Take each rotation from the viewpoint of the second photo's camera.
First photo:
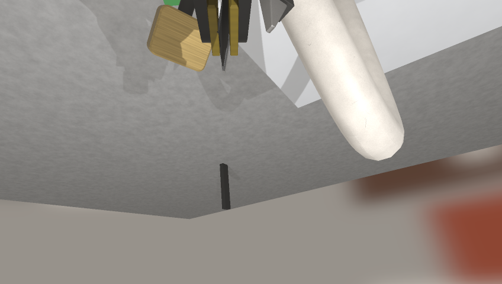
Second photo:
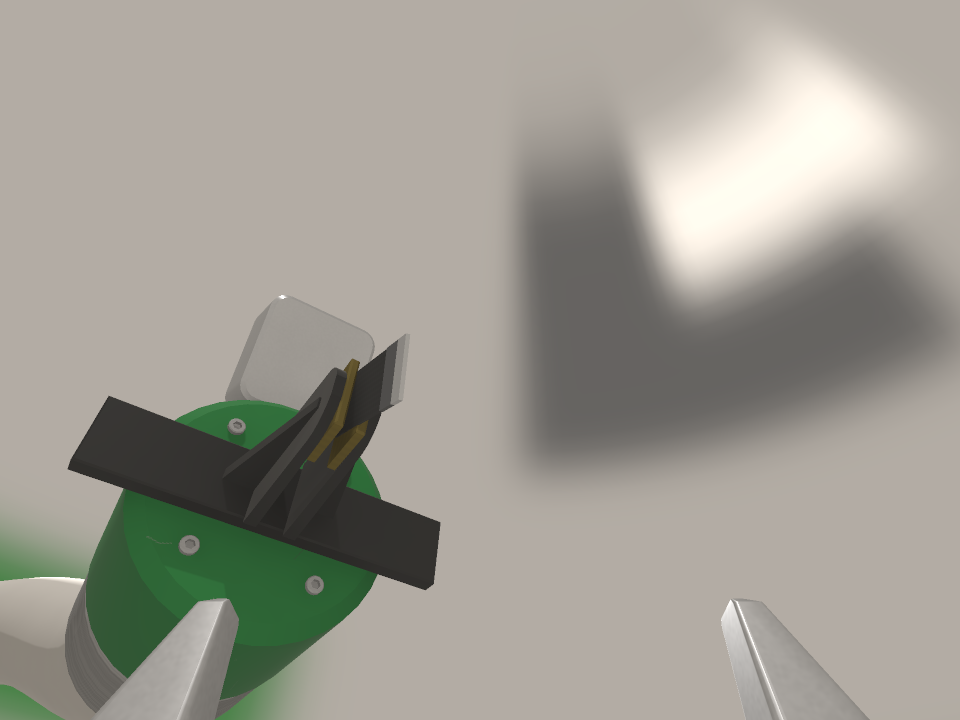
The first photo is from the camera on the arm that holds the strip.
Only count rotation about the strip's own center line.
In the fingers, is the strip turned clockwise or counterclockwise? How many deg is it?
12° counterclockwise
